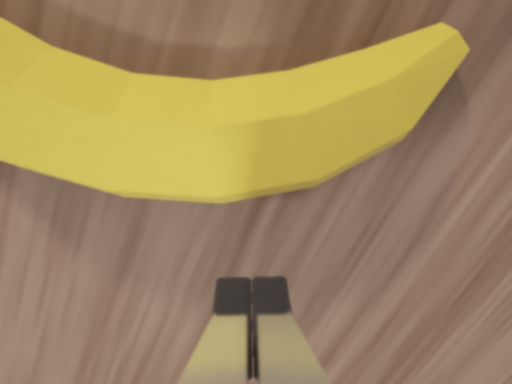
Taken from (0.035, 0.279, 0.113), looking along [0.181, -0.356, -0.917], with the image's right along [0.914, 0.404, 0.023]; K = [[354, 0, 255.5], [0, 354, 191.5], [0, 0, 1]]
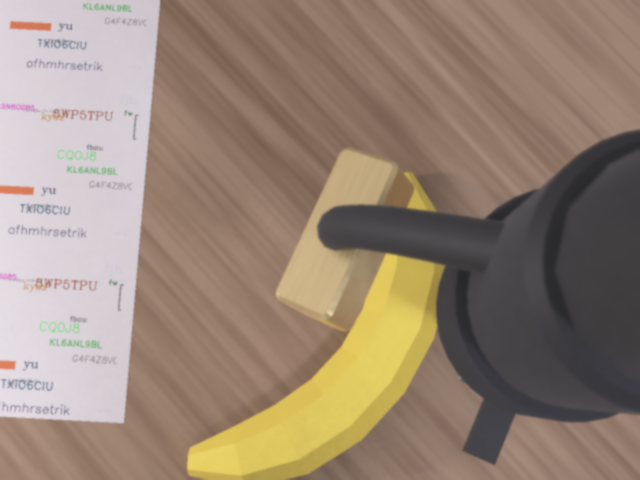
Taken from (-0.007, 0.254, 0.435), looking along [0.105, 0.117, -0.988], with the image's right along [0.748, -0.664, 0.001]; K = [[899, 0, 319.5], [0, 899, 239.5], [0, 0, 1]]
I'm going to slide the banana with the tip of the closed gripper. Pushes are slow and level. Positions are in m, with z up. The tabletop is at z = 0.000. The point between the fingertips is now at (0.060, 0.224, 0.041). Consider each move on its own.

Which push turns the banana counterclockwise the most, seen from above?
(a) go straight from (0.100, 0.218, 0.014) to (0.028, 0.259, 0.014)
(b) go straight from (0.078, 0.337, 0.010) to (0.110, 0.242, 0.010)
(a)

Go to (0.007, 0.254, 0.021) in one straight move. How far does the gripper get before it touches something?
About 0.033 m

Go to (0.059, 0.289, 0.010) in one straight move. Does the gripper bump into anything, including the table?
Yes

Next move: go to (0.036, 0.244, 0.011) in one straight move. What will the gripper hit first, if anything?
The banana
